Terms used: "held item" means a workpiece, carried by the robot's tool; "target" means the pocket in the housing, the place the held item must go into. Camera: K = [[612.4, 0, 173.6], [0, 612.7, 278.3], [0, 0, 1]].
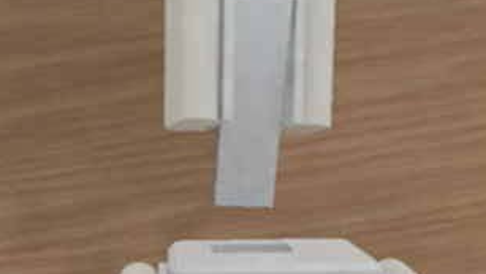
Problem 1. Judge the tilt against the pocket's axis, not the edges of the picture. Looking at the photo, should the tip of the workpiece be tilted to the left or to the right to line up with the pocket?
To the right.

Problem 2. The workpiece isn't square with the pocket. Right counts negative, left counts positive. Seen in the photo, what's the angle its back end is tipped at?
-3.9°

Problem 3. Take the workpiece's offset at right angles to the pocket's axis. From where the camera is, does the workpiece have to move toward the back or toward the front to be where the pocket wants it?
front

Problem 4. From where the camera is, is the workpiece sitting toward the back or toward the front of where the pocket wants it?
back

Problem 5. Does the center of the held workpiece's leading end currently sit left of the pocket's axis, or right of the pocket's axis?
Left

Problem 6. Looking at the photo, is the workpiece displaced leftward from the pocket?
Yes

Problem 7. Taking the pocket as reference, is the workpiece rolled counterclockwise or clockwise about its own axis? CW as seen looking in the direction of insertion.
Counterclockwise
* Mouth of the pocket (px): (251, 248)
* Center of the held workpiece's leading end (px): (240, 206)
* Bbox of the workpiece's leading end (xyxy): [212, 204, 269, 208]
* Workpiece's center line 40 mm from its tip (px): (254, 39)
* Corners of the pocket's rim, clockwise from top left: (210, 244), (287, 243), (295, 252), (213, 253)
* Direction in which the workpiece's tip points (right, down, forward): [-0.06, 0.96, 0.26]
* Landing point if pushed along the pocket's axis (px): (240, 234)
